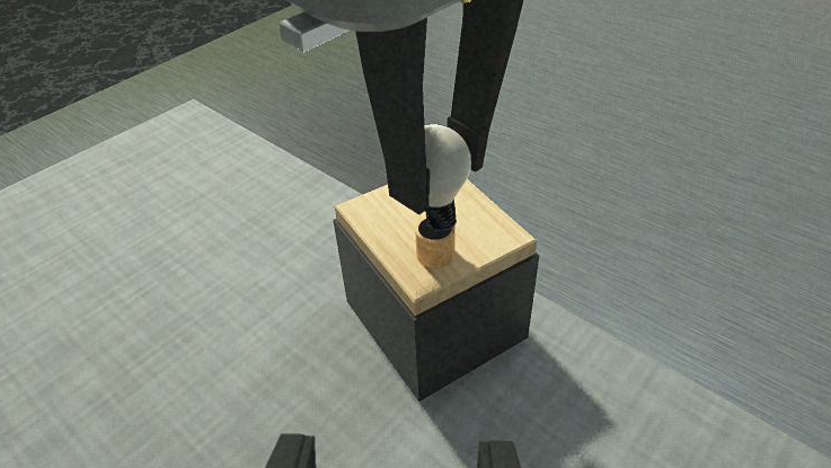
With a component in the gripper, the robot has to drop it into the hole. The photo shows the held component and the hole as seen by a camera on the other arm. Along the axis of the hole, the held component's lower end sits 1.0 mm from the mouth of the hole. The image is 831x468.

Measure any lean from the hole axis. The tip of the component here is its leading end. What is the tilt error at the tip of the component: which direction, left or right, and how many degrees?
Right, 6°

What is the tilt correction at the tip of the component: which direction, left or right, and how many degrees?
Left, 6°

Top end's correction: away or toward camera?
toward

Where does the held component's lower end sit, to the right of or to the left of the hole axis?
Right

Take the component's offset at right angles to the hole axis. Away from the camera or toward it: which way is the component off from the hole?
away

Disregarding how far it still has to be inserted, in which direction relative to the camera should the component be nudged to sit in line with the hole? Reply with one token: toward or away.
toward

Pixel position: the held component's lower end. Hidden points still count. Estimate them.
(441, 223)

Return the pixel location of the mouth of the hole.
(435, 228)

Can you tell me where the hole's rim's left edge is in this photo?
(418, 228)

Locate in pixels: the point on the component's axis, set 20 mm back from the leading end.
(437, 186)

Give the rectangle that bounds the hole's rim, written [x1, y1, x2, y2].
[418, 216, 451, 239]

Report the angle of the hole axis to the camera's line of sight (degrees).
47

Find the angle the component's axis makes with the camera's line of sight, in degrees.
54

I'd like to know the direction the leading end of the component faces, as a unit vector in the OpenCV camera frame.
[0.11, 0.80, 0.59]

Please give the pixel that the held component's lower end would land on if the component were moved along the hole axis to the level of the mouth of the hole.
(441, 224)

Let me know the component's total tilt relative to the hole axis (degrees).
8
